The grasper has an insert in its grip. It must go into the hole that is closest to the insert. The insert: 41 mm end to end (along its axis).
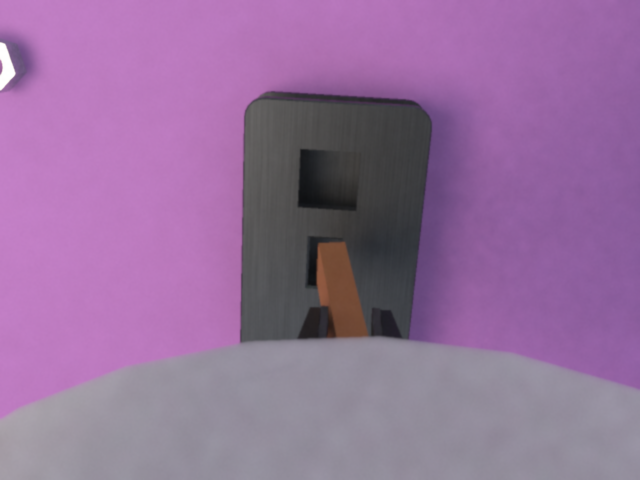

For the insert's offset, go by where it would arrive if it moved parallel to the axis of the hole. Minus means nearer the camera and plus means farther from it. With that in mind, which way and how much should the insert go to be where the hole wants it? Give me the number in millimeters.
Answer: +5 mm
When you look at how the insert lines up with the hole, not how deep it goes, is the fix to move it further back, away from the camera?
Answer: Yes
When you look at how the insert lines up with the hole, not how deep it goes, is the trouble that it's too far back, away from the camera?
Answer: No
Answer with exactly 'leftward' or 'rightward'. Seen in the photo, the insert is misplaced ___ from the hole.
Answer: rightward
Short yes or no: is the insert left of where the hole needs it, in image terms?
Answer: No
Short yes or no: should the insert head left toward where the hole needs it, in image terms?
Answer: Yes
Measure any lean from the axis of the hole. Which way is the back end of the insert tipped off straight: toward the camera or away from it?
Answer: The back end is tipped away from the camera.
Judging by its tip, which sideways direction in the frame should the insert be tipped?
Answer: Right
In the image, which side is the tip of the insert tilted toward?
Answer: Left
